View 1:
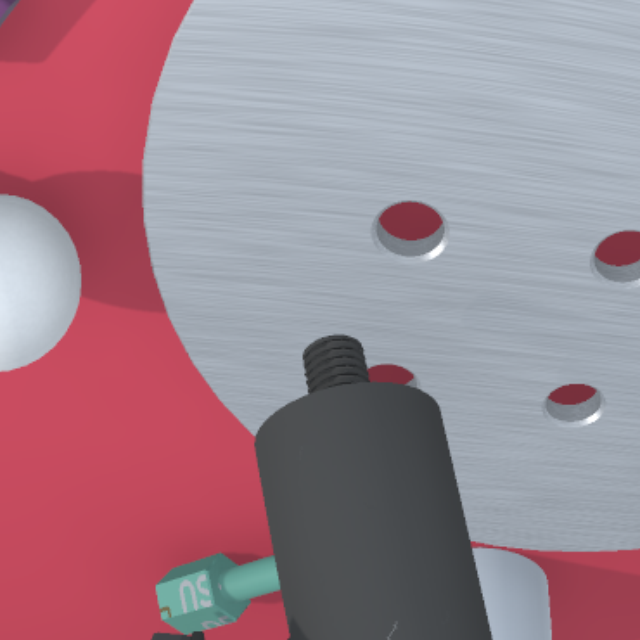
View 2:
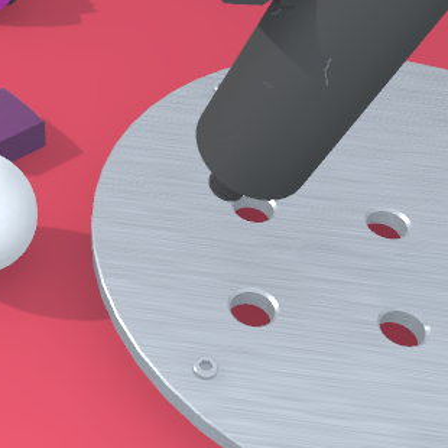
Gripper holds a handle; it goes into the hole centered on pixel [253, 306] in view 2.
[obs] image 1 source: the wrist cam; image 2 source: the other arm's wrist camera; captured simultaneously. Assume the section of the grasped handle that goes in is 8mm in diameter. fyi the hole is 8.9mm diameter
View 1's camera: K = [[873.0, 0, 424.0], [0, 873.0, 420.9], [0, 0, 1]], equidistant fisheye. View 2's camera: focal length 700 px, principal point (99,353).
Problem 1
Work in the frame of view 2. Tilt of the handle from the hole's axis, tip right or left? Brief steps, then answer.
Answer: Tip at (225,185)
30 mm back along its center line: (303,77)
If it were straight, that would be at (259,44)
The difference has a component of 52.3 px right
At about 6.18 px/mm, that's 52.3 / 6.18 = 8.5 mm
Its tail end leans asin(8.5 / 30) = 16° that way, so its tip points left
Final answer: Left

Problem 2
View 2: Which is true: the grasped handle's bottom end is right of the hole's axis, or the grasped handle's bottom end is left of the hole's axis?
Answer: Left

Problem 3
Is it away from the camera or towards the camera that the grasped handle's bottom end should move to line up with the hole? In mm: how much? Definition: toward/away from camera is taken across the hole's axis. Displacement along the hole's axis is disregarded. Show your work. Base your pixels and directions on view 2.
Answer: View 2: tip at (225,185), hole at (253,306)
View 1: tip at (332,351), hole at (387,387)
Let g be the gap along the axis, d the offset away from view 2's camera, and s the offset to the right in view 2
s ≈ -11.6 mm
In view 2 it looks 21.3 mm out along the axis: 0.67 g + 0.74 d + 0.05 s = 21.3
In view 1 it looks -4.2 mm out along the axis: 0.72 g - 0.67 d + 0.16 s = -4.2
Solving: g = 13.2 mm, d = 17.6 mm
Final answer: Towards, 17.6 mm

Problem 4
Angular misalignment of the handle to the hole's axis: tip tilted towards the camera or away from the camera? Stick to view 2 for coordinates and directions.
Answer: Away
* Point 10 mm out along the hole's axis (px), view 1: (384,437)
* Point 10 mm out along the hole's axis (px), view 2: (264,272)
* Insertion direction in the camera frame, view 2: [-0.04, 0.59, 0.81]
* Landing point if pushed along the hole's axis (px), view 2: (214,233)
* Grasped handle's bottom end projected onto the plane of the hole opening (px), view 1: (340,285)

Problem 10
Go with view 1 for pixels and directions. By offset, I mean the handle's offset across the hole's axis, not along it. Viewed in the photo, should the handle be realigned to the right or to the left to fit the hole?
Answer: Right

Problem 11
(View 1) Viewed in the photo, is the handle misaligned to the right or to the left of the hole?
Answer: Left

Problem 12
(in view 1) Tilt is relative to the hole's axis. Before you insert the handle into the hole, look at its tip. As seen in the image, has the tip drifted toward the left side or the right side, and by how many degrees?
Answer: The left side, 14 degrees

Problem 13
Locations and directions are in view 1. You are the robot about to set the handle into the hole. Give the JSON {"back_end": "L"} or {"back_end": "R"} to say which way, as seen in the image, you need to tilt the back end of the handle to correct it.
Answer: {"back_end": "L"}
